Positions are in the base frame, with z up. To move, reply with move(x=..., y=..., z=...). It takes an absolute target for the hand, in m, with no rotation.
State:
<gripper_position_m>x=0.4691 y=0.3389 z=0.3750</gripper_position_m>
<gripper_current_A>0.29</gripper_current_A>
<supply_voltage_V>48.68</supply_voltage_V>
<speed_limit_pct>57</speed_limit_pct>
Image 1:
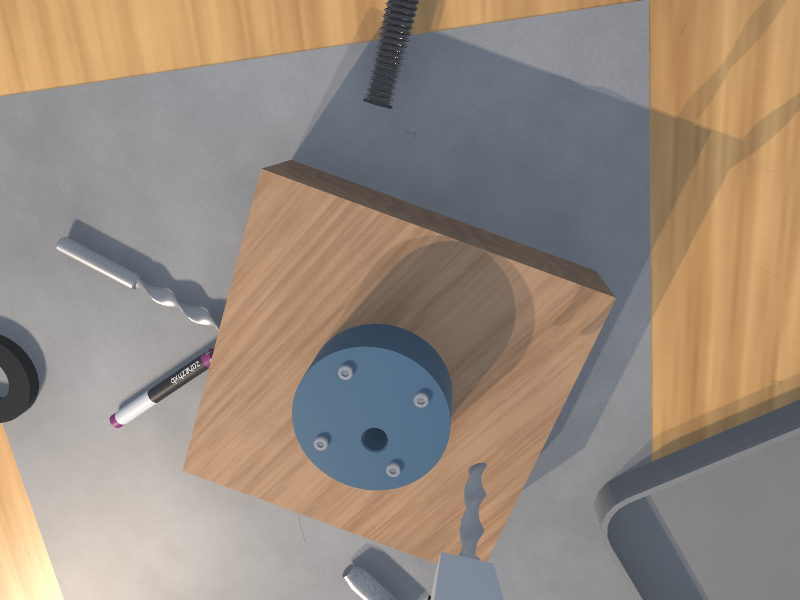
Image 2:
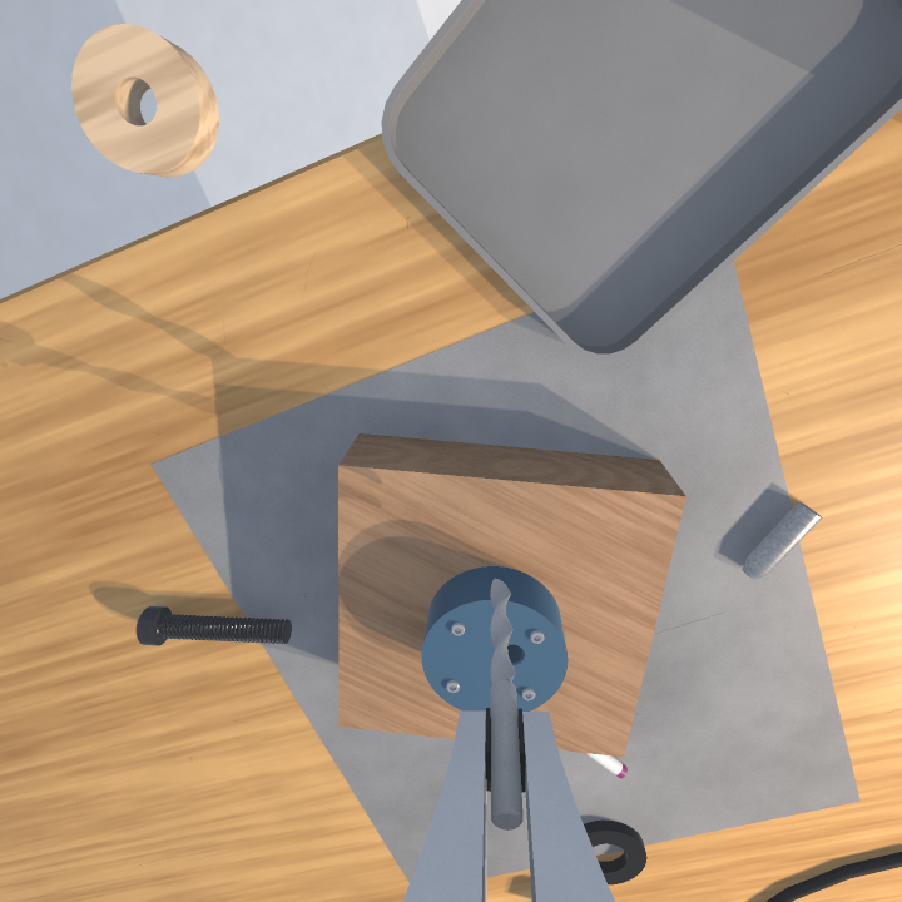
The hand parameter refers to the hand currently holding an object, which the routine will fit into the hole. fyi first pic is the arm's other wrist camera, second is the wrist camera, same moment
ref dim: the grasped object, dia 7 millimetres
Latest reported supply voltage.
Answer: 48.68 V
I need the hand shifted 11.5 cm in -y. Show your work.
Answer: Now at x=0.4691 y=0.3389 z=0.3750
Move by x=0.0000 y=-0.1150 z=0.0000
x: 0.4691 + 0.0000 = 0.4691
y: 0.3389 - 0.1150 = 0.2239
z: 0.3750 + 0.0000 = 0.3750
Answer: move(x=0.4691, y=0.2239, z=0.3750)
